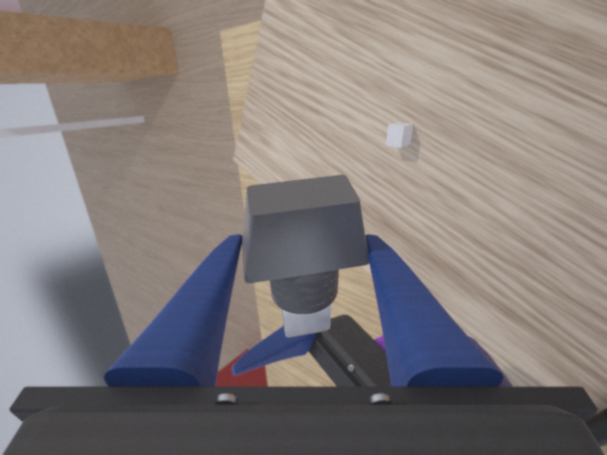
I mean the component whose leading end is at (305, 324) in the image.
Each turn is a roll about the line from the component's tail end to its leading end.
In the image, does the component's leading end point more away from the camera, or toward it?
away

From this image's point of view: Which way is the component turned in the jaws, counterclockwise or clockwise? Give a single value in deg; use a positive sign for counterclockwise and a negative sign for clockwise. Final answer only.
11
